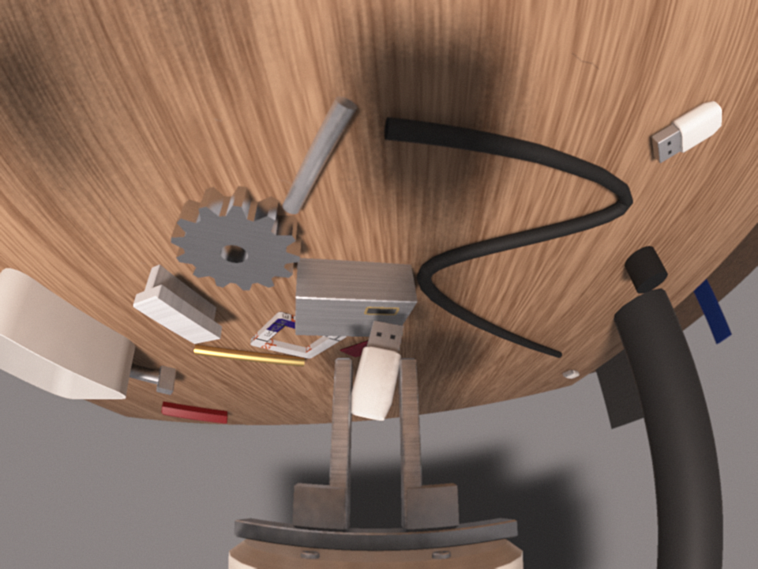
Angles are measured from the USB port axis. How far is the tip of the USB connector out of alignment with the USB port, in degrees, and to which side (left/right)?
17 degrees, right
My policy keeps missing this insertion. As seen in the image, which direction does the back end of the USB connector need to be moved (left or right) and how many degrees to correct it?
Right, 17 degrees
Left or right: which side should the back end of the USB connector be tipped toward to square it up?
Right
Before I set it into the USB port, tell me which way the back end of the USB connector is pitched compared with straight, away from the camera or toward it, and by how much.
Toward the camera by 5°
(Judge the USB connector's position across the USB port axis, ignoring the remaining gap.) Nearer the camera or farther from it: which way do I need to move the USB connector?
Farther from it.
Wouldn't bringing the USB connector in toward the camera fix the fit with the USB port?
No
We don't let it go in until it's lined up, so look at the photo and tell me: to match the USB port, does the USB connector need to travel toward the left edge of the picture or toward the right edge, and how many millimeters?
Toward the left edge, 2.1 mm
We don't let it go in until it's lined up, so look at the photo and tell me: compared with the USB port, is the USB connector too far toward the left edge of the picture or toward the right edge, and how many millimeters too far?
Toward the right edge, 2.1 mm
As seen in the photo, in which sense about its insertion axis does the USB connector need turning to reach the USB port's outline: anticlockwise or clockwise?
clockwise
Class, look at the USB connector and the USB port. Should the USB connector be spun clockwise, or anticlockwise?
clockwise
